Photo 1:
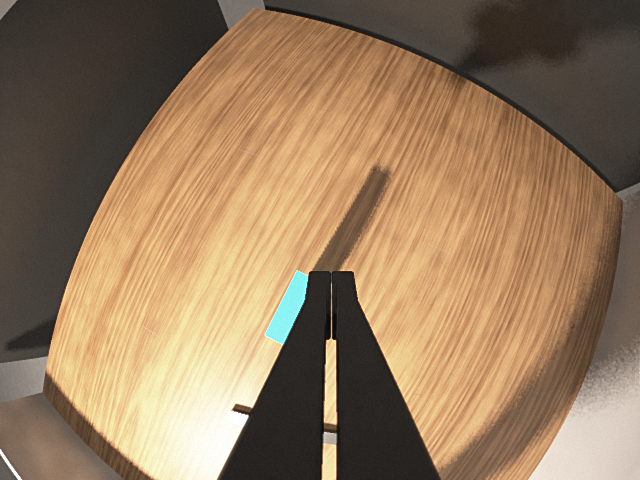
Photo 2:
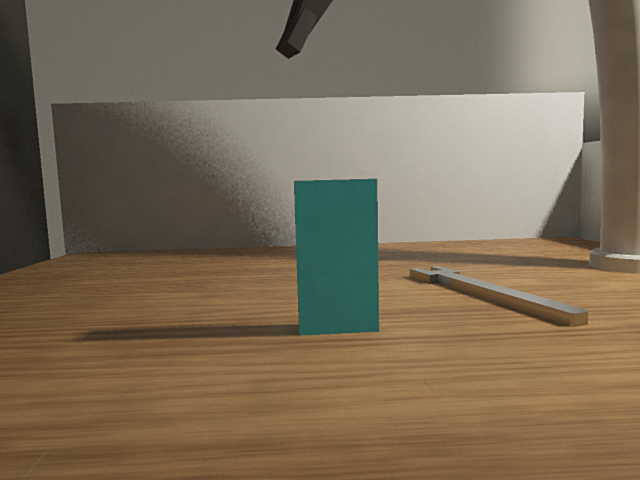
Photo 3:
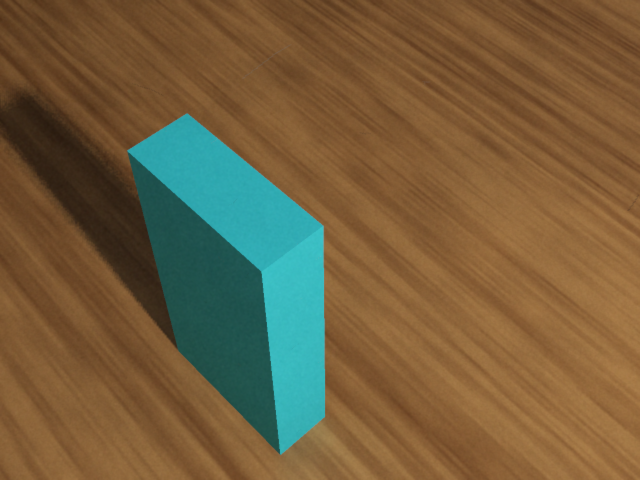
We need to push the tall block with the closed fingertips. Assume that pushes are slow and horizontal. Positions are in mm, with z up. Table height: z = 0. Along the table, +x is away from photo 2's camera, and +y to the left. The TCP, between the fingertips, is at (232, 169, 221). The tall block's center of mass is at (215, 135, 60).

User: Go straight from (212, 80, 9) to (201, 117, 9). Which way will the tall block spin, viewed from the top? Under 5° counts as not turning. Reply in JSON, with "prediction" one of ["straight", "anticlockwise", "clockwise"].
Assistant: {"prediction": "clockwise"}
